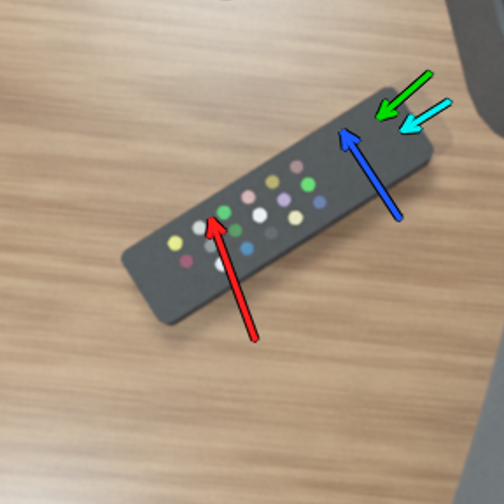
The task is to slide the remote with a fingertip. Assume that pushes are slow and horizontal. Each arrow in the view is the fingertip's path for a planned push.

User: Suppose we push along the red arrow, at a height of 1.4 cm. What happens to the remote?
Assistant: It slides, and turns clockwise by about 25° (seen from above).

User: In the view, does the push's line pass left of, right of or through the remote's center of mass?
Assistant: Left of it

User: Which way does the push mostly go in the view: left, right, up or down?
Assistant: up

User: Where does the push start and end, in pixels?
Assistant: From (254, 339) to (211, 220)
